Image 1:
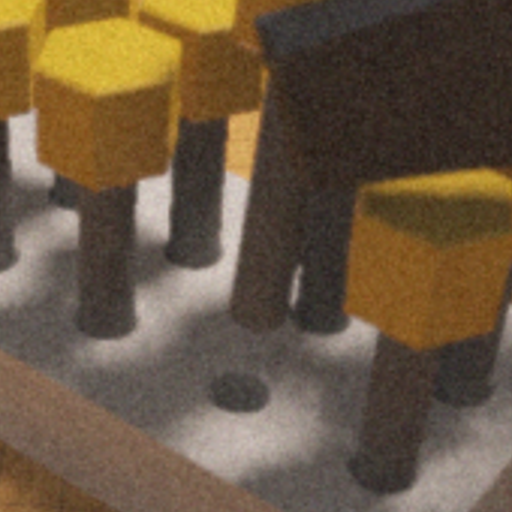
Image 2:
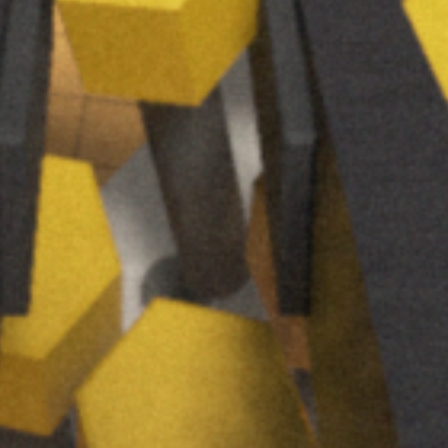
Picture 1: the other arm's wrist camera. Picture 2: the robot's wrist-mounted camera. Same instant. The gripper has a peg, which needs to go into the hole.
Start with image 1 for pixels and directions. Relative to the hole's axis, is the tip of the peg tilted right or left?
Left
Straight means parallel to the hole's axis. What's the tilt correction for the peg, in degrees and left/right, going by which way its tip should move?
4° right
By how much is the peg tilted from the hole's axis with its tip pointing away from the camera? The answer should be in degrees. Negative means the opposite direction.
8
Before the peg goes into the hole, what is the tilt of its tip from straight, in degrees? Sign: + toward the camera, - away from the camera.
-8°
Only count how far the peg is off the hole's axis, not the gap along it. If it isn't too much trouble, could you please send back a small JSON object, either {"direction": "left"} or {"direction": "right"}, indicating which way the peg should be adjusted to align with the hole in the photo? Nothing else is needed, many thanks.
{"direction": "left"}
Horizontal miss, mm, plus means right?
1.5 mm
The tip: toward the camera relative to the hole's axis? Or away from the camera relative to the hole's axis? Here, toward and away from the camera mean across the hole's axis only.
Away
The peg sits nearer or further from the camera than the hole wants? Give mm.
Further, 4.2 mm.
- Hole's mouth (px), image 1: (239, 389)
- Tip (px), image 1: (258, 309)
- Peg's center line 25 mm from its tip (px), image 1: (286, 162)
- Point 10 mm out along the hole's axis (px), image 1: (244, 331)
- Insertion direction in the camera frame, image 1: [-0.05, 0.71, 0.71]
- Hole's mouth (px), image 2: (176, 289)
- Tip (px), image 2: (216, 260)
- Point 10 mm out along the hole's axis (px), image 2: (178, 240)
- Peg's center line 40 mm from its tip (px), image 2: (166, 40)
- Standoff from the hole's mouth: 10.3 mm
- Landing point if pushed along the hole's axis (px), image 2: (213, 310)
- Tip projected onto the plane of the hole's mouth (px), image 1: (252, 368)
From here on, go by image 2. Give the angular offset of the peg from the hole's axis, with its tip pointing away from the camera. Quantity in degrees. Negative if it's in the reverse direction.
3
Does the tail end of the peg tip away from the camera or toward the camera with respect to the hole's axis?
Toward
